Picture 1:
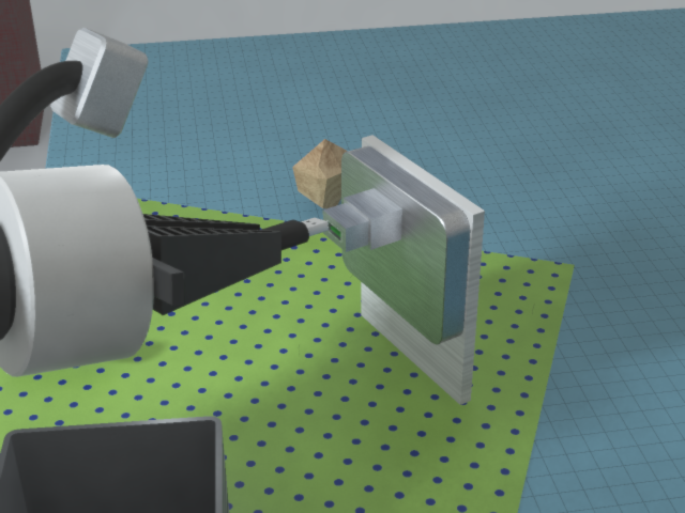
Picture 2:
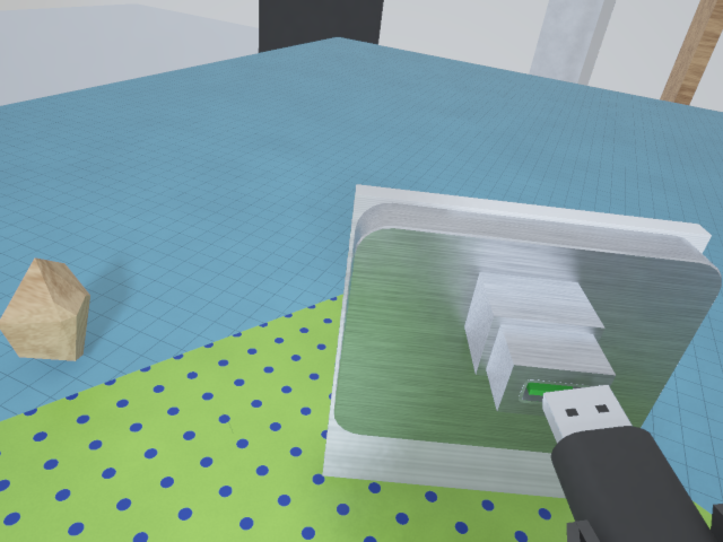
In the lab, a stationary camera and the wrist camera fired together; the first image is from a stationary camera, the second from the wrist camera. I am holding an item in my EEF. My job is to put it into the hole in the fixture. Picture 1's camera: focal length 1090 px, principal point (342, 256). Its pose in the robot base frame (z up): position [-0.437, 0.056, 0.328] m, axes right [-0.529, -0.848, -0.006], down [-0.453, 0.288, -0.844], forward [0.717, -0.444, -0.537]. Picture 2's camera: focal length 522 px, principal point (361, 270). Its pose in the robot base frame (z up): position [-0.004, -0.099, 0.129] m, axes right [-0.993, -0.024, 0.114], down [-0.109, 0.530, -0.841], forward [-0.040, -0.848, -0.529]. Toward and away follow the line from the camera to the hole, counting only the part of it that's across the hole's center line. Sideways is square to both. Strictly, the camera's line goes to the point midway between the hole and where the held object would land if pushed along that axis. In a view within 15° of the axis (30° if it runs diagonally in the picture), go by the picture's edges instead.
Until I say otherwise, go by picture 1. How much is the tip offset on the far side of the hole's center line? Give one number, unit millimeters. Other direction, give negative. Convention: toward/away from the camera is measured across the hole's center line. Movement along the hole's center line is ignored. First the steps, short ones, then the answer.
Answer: Picture 1: tip at (321, 223), hole at (334, 231)
Picture 2: tip at (574, 396), hole at (554, 394)
Let g be the gap along the axis, d the offset away from picture 1's camera, and s the offset downward in picture 1
s ≈ -5.2 mm
In picture 1 it looks 4.5 mm out along the axis: 0.9 g + 0.44 d = 4.5
In picture 2 it looks 3.2 mm across the axis (right is positive): -1.0 d + 0.04 s = 3.2
Solving: g = 6.7 mm, d = -3.4 mm
Answer: -3.4
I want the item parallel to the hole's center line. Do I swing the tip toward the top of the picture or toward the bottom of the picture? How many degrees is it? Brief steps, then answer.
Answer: Tip at (321, 223)
20 mm back along its center line: (286, 235)
If it were straight, that would be at (285, 235)
The difference has a component of 0.1 px toward the top of the picture
At about 2.13 px/mm, that's 0.1 / 2.13 = 0.0 mm
Its tail end leans asin(0.0 / 20) = 0° that way
Answer: 0 degrees
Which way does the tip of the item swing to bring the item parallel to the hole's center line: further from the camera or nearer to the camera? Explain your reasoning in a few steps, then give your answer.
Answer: If it were straight, the item would be seen about 64° from end-on
It's seen about 62° from end-on
Its tail end leans 64 - 62 = 2° nearer to the camera, so its tip points further from the camera
Answer: Nearer
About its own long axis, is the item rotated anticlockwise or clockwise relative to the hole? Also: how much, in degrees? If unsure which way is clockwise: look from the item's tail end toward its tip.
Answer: Anticlockwise, 16 degrees
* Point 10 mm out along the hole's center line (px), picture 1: (316, 236)
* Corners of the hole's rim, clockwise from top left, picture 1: (327, 220), (341, 232), (341, 241), (327, 229)
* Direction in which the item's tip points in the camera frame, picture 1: [0.83, -0.28, 0.48]
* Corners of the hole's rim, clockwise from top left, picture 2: (528, 381), (589, 387), (580, 405), (521, 399)
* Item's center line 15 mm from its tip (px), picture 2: (607, 462)
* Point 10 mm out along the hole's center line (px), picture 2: (570, 432)
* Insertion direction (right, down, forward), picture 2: [0.02, -0.53, 0.85]
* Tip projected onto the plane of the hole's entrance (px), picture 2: (563, 371)
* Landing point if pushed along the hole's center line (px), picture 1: (333, 219)
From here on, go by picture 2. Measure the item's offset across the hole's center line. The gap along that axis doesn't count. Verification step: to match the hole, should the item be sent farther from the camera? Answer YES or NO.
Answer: YES
